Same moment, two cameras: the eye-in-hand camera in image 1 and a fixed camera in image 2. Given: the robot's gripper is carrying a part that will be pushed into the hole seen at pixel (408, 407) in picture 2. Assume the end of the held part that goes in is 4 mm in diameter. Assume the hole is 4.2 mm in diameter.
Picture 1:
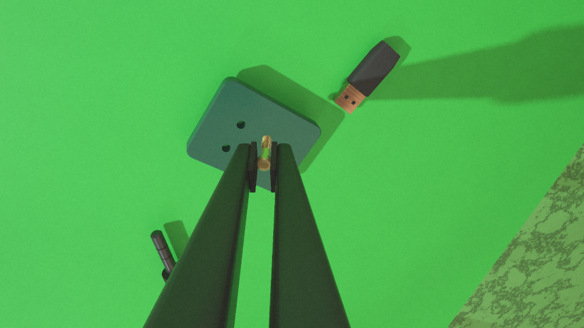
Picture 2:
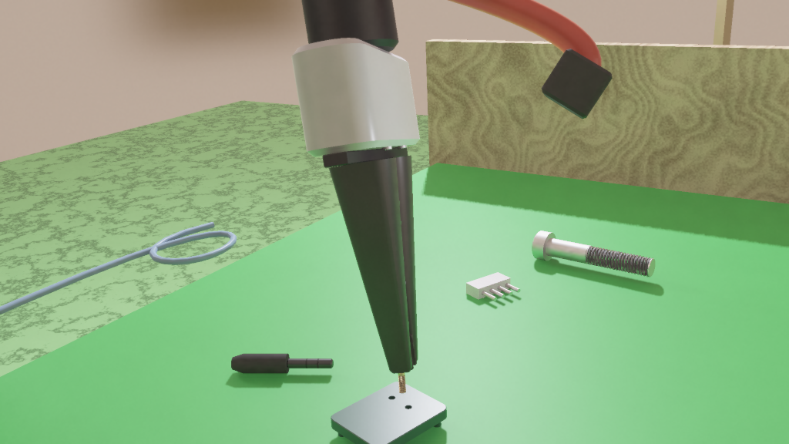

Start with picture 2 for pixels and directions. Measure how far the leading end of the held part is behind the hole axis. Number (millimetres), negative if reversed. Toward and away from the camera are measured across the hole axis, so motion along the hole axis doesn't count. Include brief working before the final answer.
Picture 2: tip at (402,392), hole at (408,407)
Picture 1: tip at (266,138), hole at (241,124)
Let g be the gap along the axis, d the offset away from picture 2's camera, and s the offset to the right in picture 2
s ≈ -2.8 mm
In picture 2 it looks 8.0 mm out along the axis: 0.84 g + 0.55 d = 8.0
In picture 1 it looks 9.2 mm across the axis (right is positive): -1.0 d - 0.07 s = 9.2
Solving: g = 15.4 mm, d = -9.0 mm
So: -9.0
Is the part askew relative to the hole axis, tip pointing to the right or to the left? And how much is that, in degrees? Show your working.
Tip at (402,392)
10 mm back along its center line: (401,374)
If it were straight, that would be at (401,376)
The difference has a component of 0.3 px to the left
At about 1.82 px/mm, that's 0.3 / 1.82 = 0.2 mm
Its tail end leans asin(0.2 / 10) = 1° that way, so its tip points to the right
So: 1 degree right
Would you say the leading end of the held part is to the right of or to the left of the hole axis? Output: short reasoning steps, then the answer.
Tip at (402,392), hole at (408,407)
Gap along the axis ≈ 15.5 mm
Pushed straight in, it lands at (403,416)
Its miss has a component of 5.0 px to the left
Scale that way ≈ 1.77 px/mm
Offset = 5.0 / 1.77 = 2.8 mm
So: Left
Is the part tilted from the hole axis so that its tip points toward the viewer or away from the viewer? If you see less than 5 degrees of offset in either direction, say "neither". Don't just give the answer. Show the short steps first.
Tip at (402,392)
10 mm back along its center line: (401,374)
If it were straight, that would be at (401,376)
The difference has a component of 2.2 px away from the viewer
At about 0.95 px/mm, that's 2.2 / 0.95 = 2.3 mm
Its tail end leans asin(2.3 / 10) = 13° that way, so its tip points toward the viewer
So: Toward
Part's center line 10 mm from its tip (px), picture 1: (265,151)
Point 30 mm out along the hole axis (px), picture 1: (249,156)
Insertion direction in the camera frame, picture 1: [-0.22, -0.51, 0.83]
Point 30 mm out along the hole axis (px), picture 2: (406,360)
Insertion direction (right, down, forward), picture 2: [0.05, 0.94, 0.33]
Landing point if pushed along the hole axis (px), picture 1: (261,123)
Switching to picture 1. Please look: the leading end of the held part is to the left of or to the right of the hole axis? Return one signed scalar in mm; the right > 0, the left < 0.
9.1
